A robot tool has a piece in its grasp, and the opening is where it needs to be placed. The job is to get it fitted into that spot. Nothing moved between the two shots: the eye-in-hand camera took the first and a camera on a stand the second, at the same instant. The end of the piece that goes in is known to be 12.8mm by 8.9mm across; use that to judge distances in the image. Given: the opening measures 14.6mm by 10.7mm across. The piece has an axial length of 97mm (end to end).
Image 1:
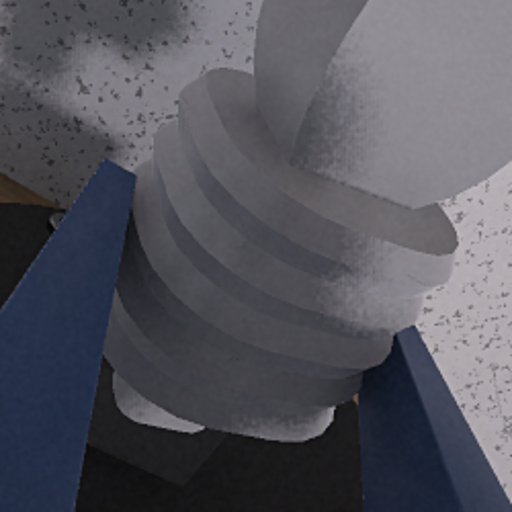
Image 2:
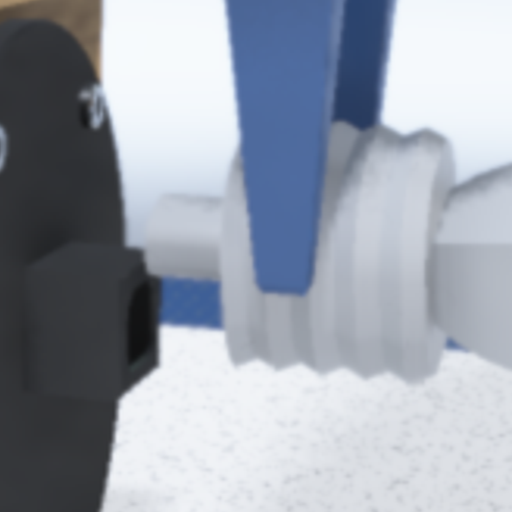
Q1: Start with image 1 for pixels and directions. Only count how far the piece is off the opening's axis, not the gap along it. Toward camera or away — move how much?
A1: 12.7 mm away from the camera.
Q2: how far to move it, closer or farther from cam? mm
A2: farther, 12.7 mm
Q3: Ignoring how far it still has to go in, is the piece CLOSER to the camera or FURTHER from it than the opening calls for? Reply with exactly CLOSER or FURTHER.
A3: CLOSER
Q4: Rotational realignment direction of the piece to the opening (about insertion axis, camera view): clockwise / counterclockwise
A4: clockwise
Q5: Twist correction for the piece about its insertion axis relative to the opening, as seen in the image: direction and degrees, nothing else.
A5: clockwise 18°
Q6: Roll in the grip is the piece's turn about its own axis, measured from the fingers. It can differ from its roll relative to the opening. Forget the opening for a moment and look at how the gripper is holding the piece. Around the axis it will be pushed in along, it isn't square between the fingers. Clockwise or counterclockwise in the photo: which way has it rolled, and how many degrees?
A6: counterclockwise, 18 degrees
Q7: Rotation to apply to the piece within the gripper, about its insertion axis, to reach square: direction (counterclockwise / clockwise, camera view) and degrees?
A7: clockwise, 18°
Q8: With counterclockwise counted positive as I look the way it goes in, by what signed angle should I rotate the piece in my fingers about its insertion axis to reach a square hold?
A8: -18°
